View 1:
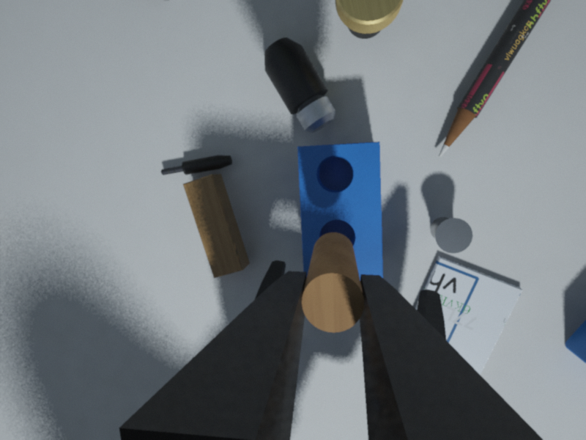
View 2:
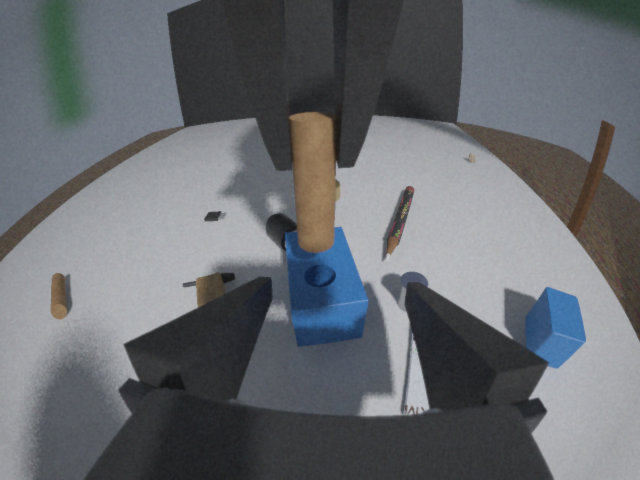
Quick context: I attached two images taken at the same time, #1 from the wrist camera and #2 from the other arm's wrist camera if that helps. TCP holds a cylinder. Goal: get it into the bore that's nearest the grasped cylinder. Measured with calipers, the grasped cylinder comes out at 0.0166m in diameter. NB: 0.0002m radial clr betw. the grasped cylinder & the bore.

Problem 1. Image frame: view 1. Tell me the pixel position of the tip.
(333, 252)
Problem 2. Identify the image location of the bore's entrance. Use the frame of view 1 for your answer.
(337, 237)
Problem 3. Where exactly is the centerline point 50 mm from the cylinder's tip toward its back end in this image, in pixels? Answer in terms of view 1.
(332, 294)
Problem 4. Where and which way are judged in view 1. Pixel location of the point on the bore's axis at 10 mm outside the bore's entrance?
(336, 241)
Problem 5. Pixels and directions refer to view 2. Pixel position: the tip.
(316, 240)
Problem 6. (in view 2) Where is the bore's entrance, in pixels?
(319, 275)
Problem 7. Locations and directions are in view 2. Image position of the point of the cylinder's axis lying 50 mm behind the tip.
(313, 133)
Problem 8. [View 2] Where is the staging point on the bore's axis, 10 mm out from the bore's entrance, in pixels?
(319, 261)
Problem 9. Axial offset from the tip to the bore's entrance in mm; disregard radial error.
24.4 mm
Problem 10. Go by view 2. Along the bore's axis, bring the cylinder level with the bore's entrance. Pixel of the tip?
(318, 278)
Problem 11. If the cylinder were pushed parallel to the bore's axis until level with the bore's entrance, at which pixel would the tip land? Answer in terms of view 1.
(334, 241)
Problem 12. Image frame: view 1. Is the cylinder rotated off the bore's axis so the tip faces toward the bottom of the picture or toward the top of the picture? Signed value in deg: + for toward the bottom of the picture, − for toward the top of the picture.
-2
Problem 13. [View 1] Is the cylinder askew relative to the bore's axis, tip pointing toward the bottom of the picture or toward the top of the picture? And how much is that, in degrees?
Up, 2 degrees
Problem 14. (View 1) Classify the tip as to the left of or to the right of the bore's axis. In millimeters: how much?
Left, 1.1 mm
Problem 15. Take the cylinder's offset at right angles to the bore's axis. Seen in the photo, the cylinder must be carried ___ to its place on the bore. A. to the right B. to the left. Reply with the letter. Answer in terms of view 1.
A
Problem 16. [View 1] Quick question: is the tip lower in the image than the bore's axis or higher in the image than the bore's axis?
Lower
